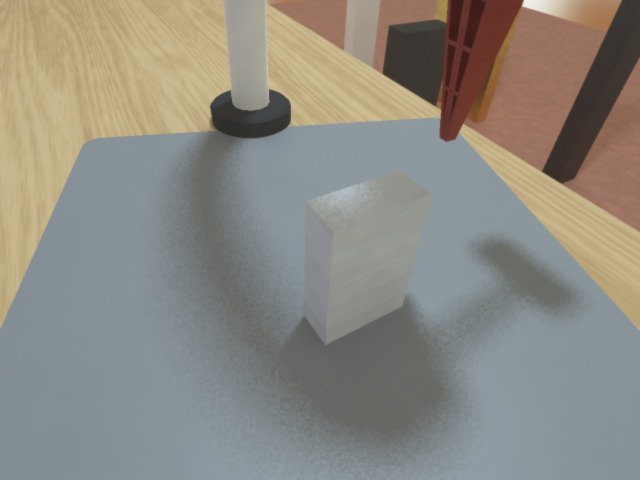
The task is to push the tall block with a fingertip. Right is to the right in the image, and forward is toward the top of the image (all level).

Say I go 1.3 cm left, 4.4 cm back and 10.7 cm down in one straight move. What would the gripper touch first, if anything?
The tall block
